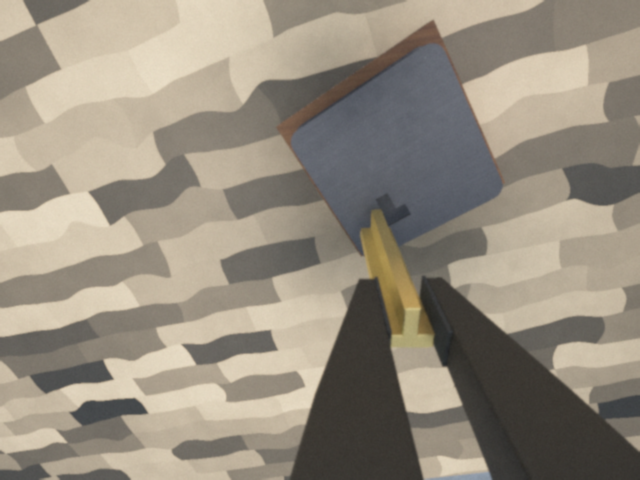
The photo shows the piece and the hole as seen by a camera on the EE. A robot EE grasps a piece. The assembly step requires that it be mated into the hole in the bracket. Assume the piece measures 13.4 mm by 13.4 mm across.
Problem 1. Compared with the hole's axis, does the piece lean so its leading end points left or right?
left

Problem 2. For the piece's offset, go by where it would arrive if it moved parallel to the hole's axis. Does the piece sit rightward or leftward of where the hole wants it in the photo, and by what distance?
Leftward, 7.6 mm

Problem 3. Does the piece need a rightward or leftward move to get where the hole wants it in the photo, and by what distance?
Rightward, 7.6 mm

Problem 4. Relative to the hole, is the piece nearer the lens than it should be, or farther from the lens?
Farther

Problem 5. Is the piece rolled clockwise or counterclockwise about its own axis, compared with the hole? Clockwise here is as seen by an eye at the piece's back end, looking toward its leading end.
clockwise

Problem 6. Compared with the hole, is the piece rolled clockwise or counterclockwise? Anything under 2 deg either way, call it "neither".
clockwise

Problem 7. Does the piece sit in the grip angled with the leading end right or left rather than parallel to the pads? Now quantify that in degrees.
0 deg

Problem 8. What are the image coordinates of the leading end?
(375, 223)

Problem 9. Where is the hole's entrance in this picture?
(389, 209)

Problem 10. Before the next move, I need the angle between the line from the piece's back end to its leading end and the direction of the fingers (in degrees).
0 deg

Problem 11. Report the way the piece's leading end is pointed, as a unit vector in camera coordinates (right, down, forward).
[0.01, -0.43, 0.90]

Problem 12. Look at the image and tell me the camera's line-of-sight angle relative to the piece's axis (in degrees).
24 deg

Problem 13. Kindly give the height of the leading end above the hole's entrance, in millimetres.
7.8 mm

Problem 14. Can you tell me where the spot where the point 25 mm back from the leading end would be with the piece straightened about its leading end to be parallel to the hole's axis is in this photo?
(380, 247)

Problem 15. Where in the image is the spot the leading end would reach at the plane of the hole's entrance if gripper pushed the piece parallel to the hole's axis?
(374, 216)

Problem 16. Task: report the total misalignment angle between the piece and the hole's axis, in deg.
3 deg
